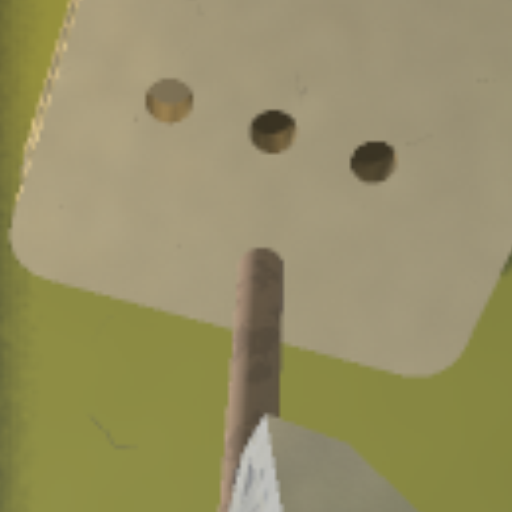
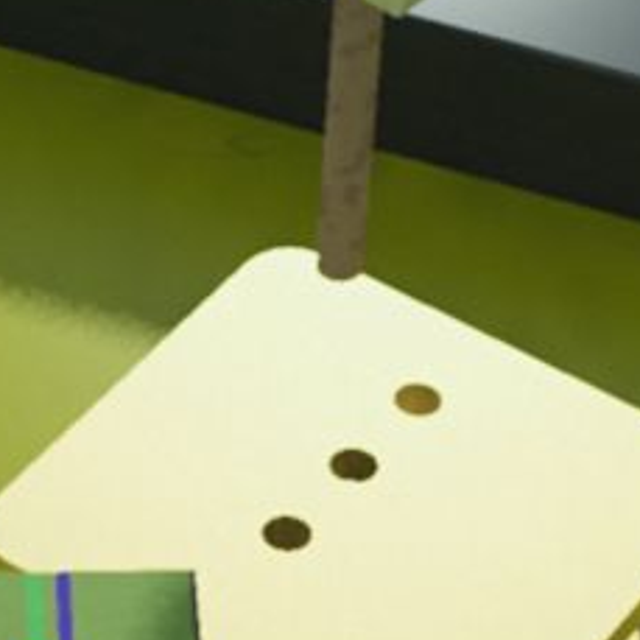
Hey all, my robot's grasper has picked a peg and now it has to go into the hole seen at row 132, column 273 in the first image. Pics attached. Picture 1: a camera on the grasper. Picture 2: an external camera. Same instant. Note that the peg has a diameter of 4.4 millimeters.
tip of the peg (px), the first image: (261, 267)
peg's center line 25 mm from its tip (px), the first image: (252, 423)
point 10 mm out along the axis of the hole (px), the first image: (278, 174)
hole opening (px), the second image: (353, 465)
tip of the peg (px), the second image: (339, 268)
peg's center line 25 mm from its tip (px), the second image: (355, 48)
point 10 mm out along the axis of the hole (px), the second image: (360, 391)
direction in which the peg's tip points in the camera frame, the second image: [-0.07, 0.74, 0.67]
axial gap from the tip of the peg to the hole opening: 23 mm
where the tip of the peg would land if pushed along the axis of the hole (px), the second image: (325, 442)
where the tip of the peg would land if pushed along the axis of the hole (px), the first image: (252, 161)

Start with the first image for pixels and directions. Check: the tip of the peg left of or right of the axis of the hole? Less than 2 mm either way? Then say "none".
left

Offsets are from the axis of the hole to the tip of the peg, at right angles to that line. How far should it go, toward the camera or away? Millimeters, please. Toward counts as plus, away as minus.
+3 mm

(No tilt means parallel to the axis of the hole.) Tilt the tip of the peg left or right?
Left

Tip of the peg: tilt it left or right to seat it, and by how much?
Left by 4°

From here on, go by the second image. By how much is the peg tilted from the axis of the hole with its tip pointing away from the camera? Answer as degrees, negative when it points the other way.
-4
